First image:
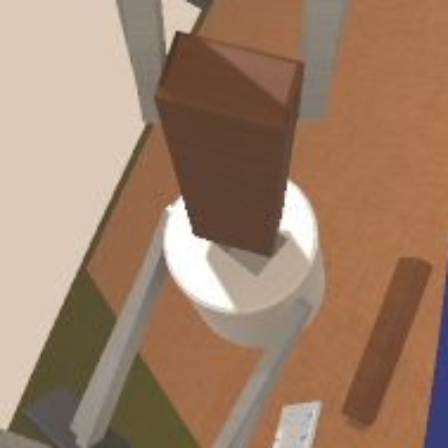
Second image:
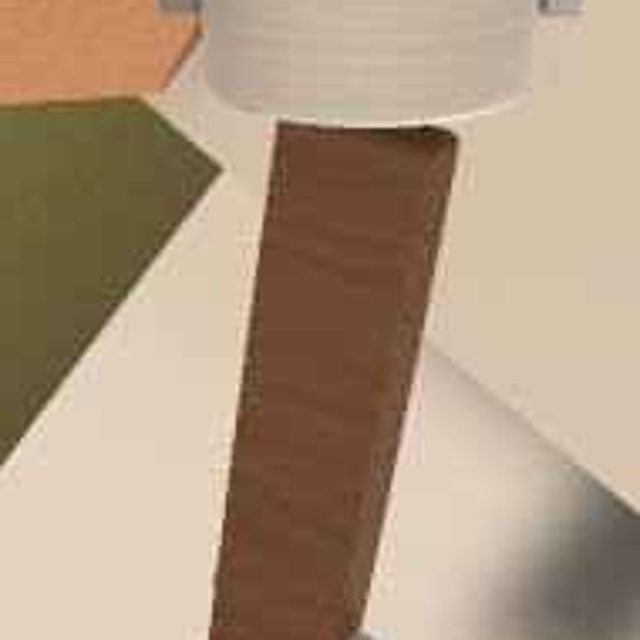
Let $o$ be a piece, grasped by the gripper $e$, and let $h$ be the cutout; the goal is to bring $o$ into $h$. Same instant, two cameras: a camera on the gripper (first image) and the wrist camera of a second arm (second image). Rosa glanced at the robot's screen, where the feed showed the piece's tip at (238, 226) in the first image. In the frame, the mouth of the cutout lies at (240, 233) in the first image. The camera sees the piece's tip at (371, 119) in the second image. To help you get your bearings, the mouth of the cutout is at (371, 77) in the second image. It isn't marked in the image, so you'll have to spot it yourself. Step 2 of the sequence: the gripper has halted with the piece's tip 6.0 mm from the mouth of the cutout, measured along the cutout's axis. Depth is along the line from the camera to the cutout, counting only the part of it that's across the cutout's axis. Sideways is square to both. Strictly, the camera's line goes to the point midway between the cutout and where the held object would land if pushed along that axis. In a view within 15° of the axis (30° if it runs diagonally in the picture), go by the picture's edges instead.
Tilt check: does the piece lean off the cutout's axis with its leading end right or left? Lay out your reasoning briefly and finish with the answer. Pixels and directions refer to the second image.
Leading end at (371, 119)
50 mm back along its center line: (319, 427)
If it were straight, that would be at (371, 431)
The difference has a component of 51.9 px left
At about 6.53 px/mm, that's 51.9 / 6.53 = 7.9 mm
Its back end leans asin(7.9 / 50) = 9° that way, so its leading end points right
Final answer: right
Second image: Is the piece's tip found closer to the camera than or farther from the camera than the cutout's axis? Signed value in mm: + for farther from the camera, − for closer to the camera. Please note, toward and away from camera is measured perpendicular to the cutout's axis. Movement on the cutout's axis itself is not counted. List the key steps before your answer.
The second image: leading end at (371, 119), cutout at (371, 77)
The first image: leading end at (238, 226), cutout at (240, 233)
Let g be the gap along the axis, d the offset away from the second image's camera, and s the offset to the right in the second image
s ≈ 0.0 mm
In the second image it looks 5.8 mm out along the axis: 0.96 g - 0.27 d = 5.8
In the first image it looks 0.0 mm across the axis (right is positive): 0.88 d - 0.48 s = 0.0
Solving: g = 6.0 mm, d = 0.0 mm
Final answer: 0.0
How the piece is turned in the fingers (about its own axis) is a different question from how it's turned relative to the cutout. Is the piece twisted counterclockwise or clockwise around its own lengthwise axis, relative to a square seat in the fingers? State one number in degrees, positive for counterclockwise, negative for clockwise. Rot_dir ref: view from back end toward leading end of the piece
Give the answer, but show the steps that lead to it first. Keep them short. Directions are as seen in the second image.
Across its leading end, its midline runs from (307, 100) to (438, 138)
Square in the fingers, that would run from (318, 97) to (428, 142)
So it's rolled about 16° clockwise
Final answer: -16
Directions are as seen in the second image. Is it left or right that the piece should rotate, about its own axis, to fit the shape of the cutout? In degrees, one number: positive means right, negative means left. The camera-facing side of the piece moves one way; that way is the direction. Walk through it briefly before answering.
Across its leading end, its midline runs from (307, 100) to (438, 138)
Matched to the cutout, that would run from (299, 108) to (443, 130)
So it's rolled about 24° left
Final answer: 24
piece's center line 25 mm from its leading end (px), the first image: (236, 204)
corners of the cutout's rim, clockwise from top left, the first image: (225, 191), (288, 239), (256, 276), (194, 227)
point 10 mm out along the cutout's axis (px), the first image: (236, 222)
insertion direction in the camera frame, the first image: [0.13, 0.32, 0.94]
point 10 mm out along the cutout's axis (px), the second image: (371, 146)
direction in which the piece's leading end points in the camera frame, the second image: [0.16, -0.93, -0.33]
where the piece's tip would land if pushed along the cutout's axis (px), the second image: (371, 77)
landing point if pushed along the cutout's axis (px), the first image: (240, 233)
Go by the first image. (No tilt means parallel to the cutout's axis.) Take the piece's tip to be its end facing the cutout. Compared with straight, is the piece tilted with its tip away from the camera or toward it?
It's tilted with its tip away from the camera.
